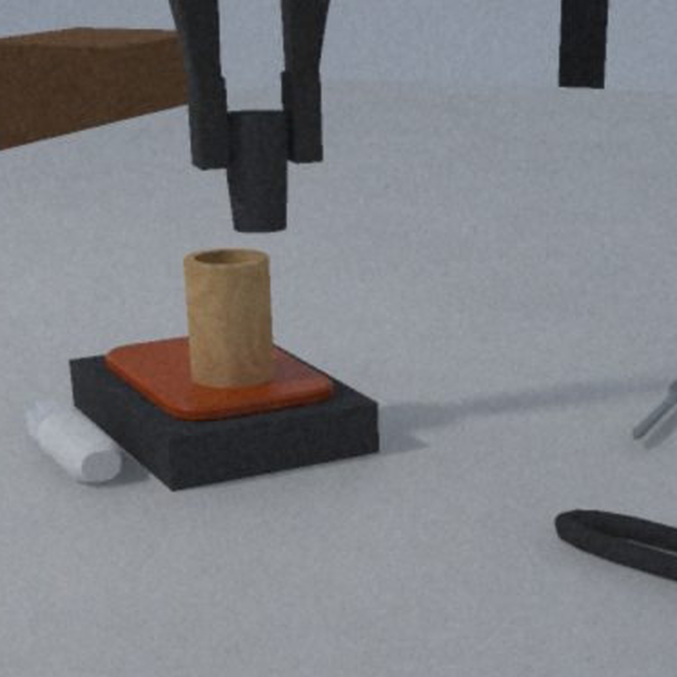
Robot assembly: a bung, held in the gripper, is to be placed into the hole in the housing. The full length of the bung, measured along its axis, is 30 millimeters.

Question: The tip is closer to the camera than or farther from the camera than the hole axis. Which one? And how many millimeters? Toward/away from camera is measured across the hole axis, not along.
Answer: Unclear from this view: probably between 1.0 mm closer and 9.0 mm farther. A closer look or another angle would help.
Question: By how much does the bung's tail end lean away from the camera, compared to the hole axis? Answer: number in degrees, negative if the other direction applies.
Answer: 2
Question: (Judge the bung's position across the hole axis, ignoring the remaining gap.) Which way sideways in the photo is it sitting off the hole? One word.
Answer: right
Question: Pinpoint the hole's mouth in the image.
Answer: [226, 257]
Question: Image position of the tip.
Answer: [260, 228]
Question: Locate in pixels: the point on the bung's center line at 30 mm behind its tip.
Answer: [253, 114]
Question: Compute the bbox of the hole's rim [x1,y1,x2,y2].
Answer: [194, 250, 258, 264]
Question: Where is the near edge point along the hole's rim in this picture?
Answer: [226, 264]
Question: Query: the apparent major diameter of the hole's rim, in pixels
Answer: 64 px
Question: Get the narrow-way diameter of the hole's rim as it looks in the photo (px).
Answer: 14 px
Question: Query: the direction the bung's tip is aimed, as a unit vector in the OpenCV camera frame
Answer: [0.02, 0.91, 0.41]
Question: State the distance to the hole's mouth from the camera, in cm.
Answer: 41.8 cm
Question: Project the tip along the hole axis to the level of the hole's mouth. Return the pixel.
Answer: [261, 253]
